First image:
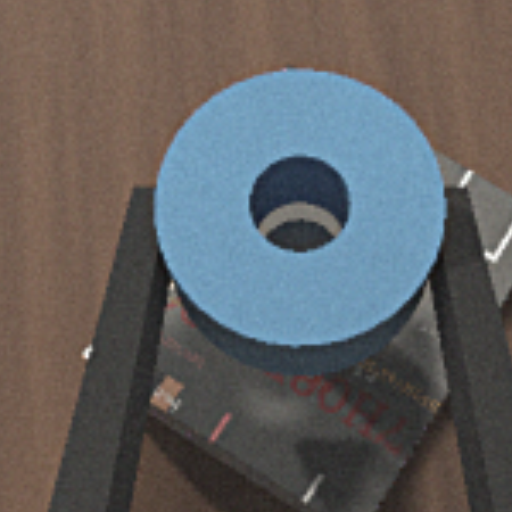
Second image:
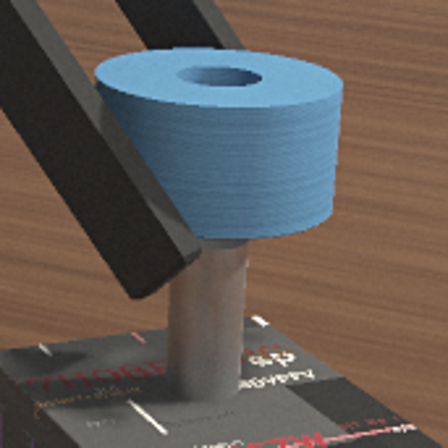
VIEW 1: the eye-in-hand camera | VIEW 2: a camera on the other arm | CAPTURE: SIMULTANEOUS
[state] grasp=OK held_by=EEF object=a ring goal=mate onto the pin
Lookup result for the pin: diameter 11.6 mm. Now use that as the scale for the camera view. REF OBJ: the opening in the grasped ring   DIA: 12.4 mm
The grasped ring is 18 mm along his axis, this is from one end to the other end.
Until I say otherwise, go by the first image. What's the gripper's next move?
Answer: It's lined up and straight, so push it straight on.
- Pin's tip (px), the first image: [299, 259]
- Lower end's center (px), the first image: [299, 246]
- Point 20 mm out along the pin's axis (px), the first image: [299, 214]
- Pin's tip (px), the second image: [209, 237]
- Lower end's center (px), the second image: [212, 202]
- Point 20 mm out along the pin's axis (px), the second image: [216, 102]
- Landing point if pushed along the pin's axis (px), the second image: [210, 237]
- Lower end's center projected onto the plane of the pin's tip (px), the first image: [299, 257]
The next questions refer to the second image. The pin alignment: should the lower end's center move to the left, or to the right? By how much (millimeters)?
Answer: 0.2 mm left
